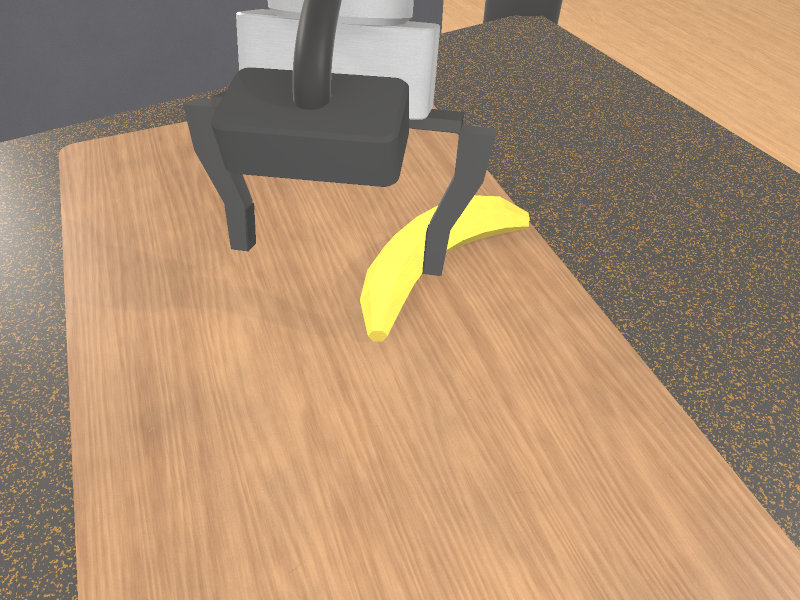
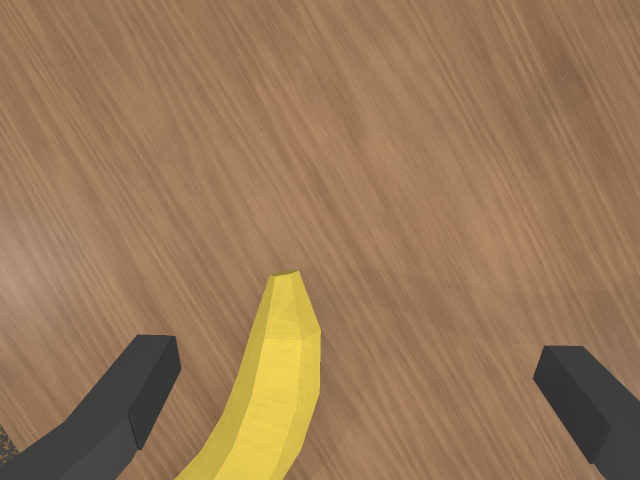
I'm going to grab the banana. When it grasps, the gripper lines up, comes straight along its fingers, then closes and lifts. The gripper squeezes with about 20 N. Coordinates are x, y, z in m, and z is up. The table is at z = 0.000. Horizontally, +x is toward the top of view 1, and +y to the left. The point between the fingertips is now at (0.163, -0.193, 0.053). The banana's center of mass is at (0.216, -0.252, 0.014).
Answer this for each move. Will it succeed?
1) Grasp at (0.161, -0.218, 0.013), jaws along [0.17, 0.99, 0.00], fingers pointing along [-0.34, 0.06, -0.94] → Yes
